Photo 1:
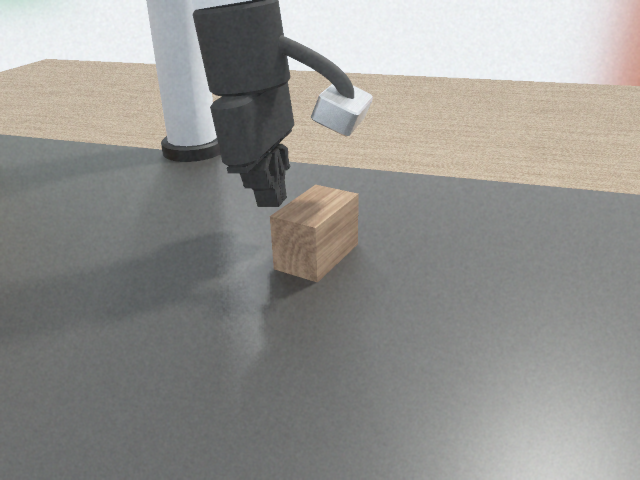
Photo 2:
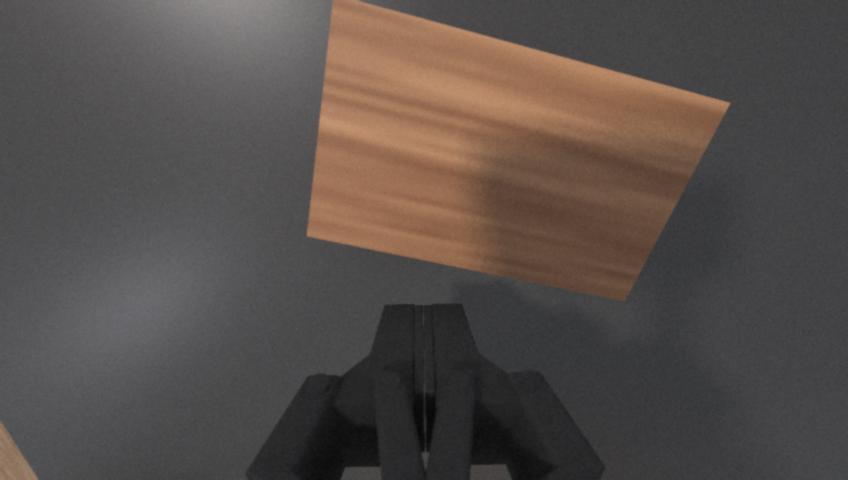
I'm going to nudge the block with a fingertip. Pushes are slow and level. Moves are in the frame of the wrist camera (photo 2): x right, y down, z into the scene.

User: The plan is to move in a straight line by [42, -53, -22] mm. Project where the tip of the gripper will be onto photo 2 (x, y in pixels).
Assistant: [596, 140]

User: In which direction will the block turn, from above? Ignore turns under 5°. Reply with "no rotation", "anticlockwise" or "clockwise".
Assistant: anticlockwise

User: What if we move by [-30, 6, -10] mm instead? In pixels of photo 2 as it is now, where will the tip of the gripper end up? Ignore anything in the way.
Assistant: [313, 365]

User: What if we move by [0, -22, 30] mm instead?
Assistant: [423, 256]

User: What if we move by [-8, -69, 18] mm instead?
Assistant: [402, 127]
